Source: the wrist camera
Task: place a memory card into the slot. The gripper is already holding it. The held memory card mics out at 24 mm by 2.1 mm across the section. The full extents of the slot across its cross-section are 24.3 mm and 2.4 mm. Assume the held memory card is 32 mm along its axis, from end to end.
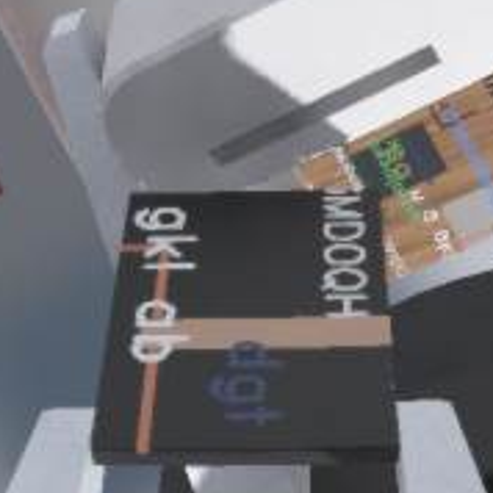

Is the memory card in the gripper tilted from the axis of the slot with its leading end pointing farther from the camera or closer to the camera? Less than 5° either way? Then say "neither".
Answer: neither

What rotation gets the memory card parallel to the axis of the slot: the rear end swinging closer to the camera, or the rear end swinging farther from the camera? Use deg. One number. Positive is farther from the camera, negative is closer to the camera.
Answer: -1

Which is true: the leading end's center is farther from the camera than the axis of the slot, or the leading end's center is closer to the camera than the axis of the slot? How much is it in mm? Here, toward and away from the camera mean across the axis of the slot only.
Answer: Farther, 7 mm

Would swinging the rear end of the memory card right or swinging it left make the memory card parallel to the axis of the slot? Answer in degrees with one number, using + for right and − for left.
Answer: 3

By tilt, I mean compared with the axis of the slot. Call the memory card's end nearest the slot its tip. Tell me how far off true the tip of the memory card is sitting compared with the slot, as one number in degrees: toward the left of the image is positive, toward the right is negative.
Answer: -3°

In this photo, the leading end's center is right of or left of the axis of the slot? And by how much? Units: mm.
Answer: Left, 7 mm

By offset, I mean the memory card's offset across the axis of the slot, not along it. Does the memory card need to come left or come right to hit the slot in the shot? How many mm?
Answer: Right, 7 mm

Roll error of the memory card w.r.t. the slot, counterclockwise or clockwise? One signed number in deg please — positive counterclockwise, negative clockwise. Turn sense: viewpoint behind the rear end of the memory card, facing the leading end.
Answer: -27

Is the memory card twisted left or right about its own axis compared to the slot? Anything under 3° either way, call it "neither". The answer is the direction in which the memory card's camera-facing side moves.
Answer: Right
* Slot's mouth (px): [322, 107]
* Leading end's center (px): [254, 198]
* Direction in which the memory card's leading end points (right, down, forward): [-0.02, -0.51, 0.86]
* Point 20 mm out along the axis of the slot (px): [337, 242]
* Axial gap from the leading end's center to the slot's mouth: 4 mm
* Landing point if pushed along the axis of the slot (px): [254, 171]
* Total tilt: 3°
